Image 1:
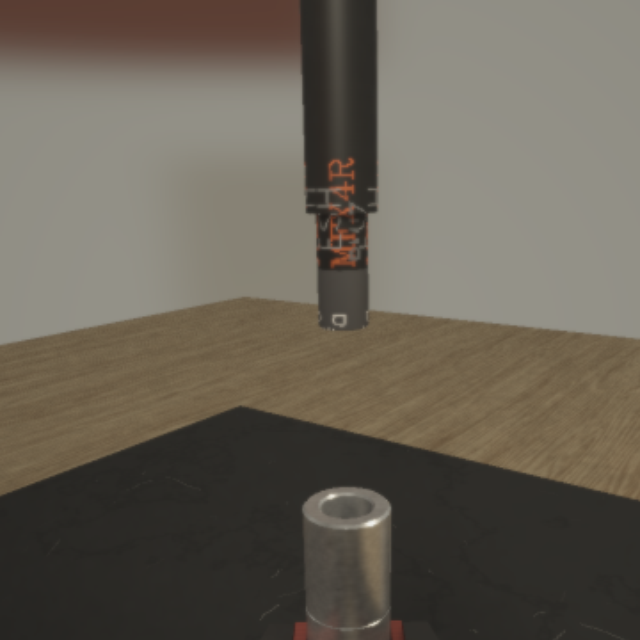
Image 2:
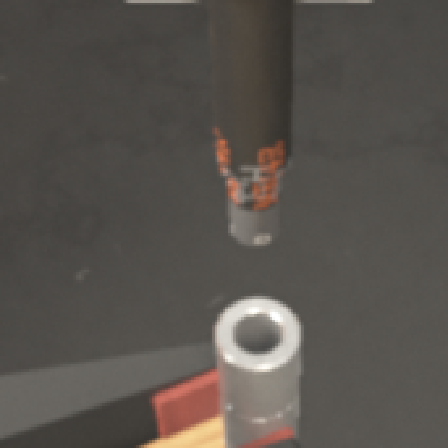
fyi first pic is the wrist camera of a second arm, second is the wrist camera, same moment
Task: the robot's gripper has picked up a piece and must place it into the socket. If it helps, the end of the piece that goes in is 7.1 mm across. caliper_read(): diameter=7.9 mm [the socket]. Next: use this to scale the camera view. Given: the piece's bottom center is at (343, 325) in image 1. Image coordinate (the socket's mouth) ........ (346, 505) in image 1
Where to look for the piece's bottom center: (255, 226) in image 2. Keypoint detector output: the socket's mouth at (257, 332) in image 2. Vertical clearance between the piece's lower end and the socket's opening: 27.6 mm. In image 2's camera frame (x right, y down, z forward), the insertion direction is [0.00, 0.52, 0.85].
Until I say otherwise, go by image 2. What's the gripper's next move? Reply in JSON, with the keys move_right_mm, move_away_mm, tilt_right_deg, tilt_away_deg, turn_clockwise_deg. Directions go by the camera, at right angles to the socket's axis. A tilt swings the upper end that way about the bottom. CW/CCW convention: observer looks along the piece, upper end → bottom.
{"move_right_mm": 0.0, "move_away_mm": 0.0, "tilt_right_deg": 0, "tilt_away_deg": 0, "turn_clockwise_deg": 0}
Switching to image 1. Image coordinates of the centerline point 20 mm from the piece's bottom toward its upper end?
(341, 178)
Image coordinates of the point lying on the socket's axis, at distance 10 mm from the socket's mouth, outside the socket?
(345, 443)
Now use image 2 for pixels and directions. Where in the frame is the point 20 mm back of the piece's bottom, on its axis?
(253, 133)
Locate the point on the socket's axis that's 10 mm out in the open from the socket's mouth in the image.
(257, 296)
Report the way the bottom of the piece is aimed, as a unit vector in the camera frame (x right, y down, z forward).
[0.00, 0.52, 0.85]
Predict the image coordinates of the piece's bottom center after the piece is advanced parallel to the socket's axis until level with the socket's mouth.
(257, 332)
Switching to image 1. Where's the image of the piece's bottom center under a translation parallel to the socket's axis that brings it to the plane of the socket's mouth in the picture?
(346, 505)
